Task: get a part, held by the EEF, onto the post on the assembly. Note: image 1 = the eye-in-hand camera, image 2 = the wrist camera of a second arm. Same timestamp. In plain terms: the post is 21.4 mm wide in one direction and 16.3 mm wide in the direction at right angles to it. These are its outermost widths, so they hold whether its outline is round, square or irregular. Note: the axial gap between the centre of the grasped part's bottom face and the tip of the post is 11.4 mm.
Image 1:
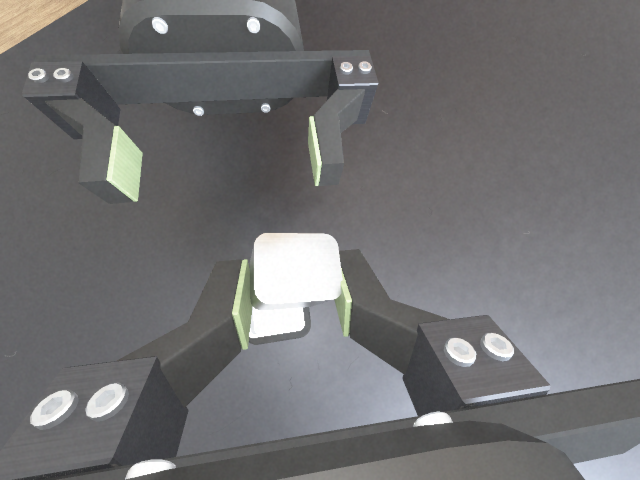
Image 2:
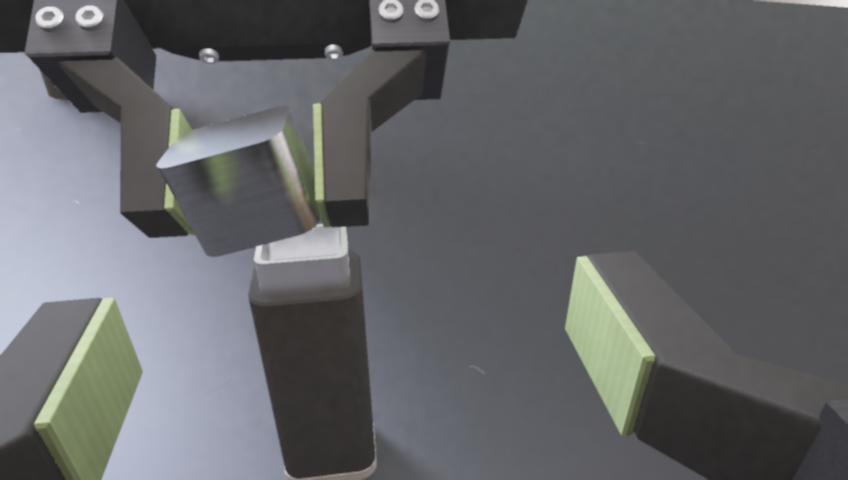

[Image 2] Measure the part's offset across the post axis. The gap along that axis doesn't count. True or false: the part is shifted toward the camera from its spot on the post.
True

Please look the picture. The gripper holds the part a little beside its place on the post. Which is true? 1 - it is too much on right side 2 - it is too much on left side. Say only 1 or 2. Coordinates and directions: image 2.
2

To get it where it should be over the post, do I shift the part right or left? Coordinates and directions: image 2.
right

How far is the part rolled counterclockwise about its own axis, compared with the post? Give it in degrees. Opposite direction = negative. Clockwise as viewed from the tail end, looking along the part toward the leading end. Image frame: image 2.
-2.6

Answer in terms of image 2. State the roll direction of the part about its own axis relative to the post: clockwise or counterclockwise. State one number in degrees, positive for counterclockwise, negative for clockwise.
-2.6
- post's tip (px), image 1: (274, 311)
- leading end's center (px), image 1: (286, 280)
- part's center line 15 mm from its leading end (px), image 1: (295, 270)
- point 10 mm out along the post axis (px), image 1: (272, 310)
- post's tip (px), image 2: (302, 242)
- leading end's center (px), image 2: (266, 222)
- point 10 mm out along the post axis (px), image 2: (296, 205)
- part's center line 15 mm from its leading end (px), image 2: (238, 160)
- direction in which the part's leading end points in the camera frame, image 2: [0.24, 0.82, 0.53]
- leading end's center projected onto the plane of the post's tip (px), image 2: (274, 265)
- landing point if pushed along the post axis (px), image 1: (287, 285)
